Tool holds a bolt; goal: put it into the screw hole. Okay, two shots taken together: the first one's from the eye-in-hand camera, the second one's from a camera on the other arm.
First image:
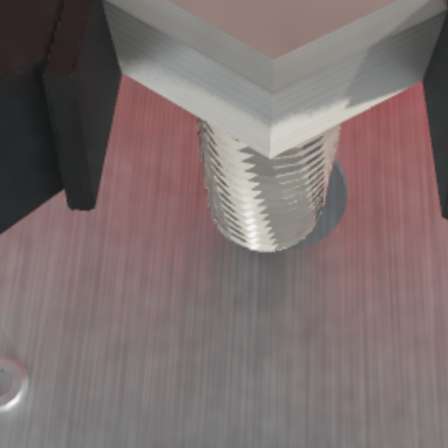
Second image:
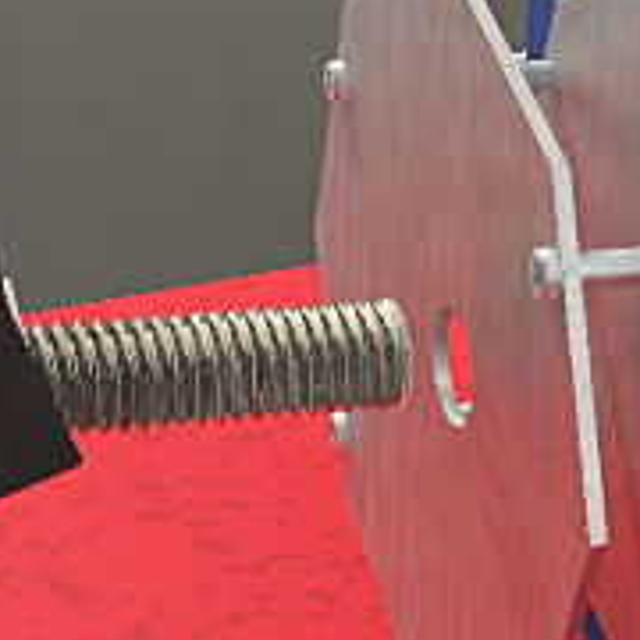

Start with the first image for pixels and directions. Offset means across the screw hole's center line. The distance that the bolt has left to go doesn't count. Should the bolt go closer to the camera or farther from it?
Farther
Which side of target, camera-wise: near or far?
Near.
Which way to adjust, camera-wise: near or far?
Far.
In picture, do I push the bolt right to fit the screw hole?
Yes
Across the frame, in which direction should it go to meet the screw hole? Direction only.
right
